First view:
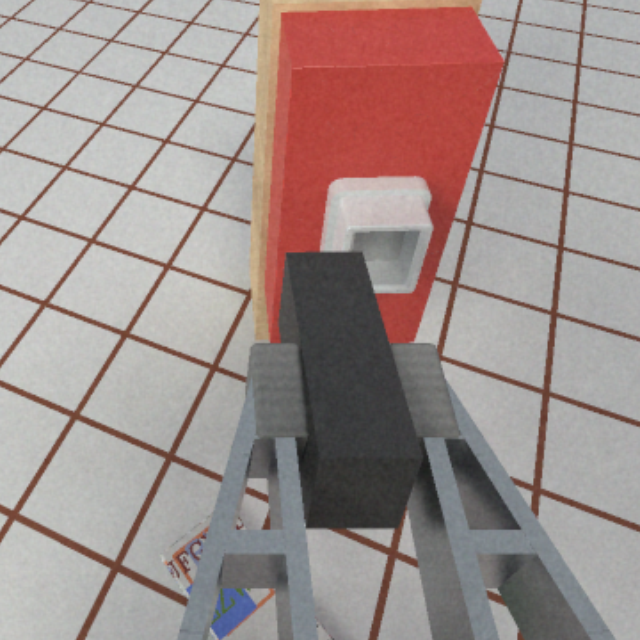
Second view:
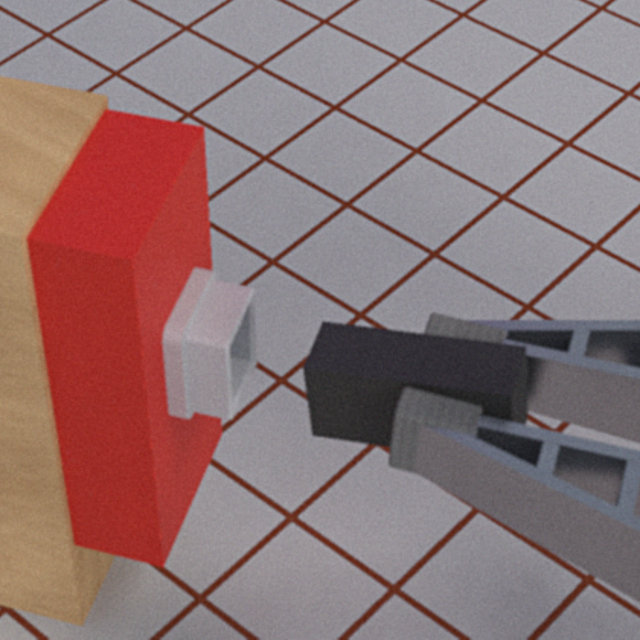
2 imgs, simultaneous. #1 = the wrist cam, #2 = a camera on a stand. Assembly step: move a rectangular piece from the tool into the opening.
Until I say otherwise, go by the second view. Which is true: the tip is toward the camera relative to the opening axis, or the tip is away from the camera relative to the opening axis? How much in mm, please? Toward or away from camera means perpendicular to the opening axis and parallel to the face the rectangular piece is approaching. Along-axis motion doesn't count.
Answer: Toward, 29.5 mm
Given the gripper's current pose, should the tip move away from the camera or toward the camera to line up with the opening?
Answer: Away
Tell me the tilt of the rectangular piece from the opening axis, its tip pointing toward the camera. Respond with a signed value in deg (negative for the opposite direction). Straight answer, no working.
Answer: -4
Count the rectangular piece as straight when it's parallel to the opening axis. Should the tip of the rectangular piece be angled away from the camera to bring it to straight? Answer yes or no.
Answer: no
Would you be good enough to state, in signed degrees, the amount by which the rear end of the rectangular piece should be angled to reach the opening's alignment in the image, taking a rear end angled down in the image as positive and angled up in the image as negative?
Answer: +4°
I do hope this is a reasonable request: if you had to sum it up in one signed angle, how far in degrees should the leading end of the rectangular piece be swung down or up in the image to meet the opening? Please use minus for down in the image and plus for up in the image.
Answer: +4°
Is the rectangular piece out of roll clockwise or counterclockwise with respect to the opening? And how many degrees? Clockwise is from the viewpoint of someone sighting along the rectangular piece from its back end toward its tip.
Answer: Clockwise, 2°
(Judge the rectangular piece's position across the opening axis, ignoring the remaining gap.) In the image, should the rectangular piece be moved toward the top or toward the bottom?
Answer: Top
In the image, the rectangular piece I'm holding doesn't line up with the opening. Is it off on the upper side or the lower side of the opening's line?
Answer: lower
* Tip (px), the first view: x=318, y=288
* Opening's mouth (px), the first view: x=382, y=262
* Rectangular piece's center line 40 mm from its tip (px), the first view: x=356, y=470
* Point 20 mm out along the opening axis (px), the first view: x=399, y=329
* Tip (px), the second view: x=317, y=378
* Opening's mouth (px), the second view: x=243, y=354
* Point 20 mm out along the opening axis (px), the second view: x=325, y=372
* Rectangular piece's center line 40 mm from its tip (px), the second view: x=501, y=403
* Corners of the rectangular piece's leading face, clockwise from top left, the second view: x=322, y=320, x=331, y=388, x=312, y=436, x=302, y=368
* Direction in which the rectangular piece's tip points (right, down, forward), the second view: [-0.94, -0.11, 0.32]
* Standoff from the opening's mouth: 24.4 mm
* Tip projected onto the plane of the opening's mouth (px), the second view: x=210, y=355
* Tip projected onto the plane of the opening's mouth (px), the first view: x=304, y=204
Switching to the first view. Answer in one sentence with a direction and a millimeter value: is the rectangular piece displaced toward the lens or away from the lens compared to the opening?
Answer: It is displaced 25.5 mm toward the lens.
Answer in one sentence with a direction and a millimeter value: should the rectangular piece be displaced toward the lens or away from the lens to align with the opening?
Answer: It should be displaced 25.5 mm away from the lens.
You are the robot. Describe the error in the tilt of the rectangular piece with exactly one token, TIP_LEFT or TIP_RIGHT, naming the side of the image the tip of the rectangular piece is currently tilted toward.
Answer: TIP_LEFT
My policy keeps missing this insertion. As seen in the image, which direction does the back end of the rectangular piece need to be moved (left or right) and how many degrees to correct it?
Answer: Left, 2 degrees
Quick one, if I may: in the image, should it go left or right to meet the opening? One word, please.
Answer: right
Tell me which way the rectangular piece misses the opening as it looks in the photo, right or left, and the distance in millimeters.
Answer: Left, 14.9 millimeters
